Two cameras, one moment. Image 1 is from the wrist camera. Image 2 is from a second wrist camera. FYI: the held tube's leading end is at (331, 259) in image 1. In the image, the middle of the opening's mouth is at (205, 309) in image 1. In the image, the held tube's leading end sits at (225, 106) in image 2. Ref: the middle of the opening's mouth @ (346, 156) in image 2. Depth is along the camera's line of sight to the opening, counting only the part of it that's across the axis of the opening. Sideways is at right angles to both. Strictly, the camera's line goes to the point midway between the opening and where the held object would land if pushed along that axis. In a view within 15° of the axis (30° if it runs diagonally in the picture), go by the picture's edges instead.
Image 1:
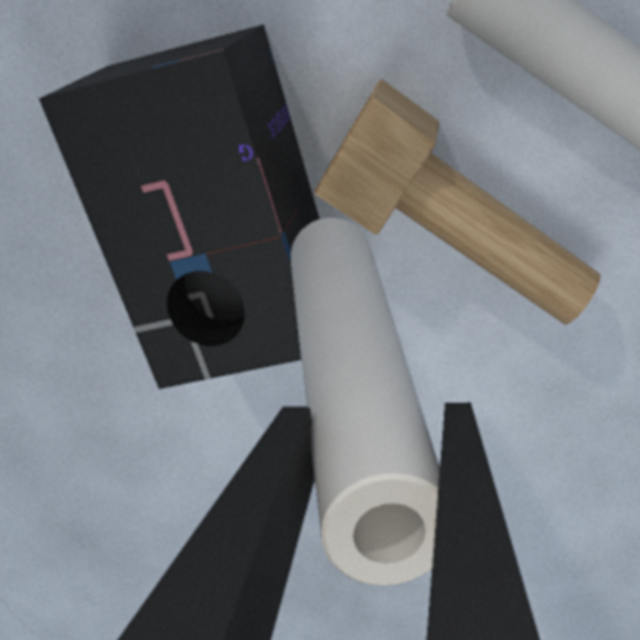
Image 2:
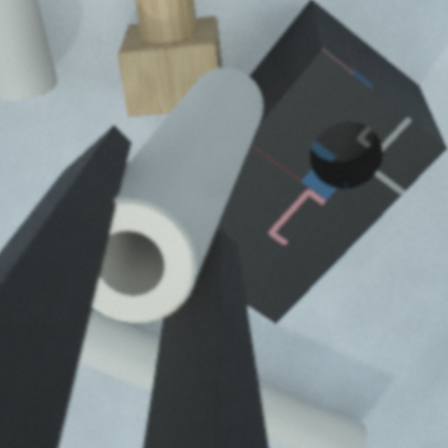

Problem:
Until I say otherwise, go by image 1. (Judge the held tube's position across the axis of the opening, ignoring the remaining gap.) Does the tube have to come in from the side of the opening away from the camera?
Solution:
No

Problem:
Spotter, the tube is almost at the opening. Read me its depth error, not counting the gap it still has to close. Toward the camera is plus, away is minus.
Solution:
+26.5 mm

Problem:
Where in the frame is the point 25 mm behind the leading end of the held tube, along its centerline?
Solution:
(341, 304)

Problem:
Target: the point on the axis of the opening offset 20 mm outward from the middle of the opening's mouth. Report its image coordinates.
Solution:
(182, 344)

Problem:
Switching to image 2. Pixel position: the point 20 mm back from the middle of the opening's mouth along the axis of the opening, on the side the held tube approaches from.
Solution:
(354, 193)

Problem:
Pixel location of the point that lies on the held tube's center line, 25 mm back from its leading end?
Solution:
(210, 130)

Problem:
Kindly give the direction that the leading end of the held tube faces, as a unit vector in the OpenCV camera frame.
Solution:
[0.15, -0.40, 0.91]

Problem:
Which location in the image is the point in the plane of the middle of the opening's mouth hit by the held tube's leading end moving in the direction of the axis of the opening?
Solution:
(225, 98)

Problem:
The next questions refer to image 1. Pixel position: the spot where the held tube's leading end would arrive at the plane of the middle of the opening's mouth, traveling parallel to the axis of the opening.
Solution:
(334, 251)

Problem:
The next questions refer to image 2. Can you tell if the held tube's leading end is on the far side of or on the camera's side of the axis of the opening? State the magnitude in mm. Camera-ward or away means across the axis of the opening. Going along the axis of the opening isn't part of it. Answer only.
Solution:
17.7 mm to the camera's side

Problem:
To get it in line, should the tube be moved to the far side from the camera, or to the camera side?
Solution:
To the far side from the camera, 17.7 mm.
